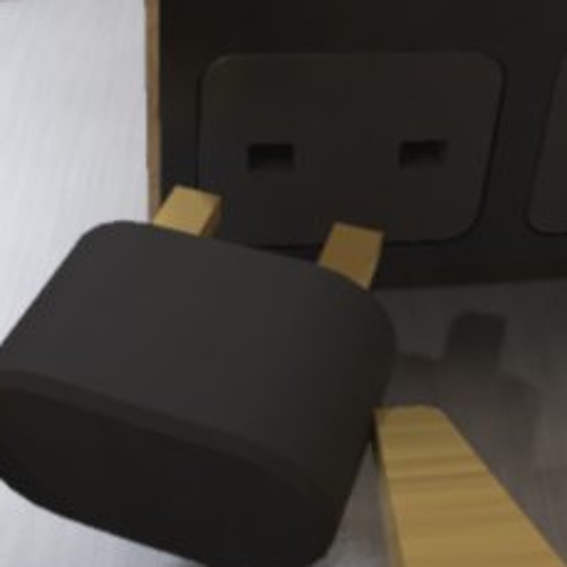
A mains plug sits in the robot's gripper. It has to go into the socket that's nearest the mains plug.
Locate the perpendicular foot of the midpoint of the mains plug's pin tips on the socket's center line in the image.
[362, 218]

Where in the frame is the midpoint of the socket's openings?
[348, 156]

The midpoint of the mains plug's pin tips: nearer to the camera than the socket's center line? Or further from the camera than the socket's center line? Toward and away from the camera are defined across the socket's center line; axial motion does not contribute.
Nearer

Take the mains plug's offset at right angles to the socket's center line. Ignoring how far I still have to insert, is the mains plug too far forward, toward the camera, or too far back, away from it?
It's too far forward.

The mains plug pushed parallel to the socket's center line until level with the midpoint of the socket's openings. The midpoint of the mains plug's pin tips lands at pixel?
[269, 156]

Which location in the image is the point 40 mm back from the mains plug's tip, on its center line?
[161, 439]

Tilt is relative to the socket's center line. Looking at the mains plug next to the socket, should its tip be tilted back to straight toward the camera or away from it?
Its tip should be tilted back toward the camera.

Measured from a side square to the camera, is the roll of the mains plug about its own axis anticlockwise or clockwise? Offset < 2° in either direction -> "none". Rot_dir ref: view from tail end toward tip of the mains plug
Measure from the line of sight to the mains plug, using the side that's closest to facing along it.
Anticlockwise

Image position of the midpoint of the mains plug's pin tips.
[277, 219]

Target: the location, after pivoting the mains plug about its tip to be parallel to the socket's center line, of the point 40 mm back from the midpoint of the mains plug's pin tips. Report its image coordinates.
[306, 458]

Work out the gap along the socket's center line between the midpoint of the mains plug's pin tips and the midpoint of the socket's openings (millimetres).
14.1 mm

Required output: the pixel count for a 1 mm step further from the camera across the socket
5.5

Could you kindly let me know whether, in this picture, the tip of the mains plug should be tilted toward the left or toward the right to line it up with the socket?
The tip should be tilted toward the left.

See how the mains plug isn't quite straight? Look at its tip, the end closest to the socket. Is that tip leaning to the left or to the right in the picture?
Right
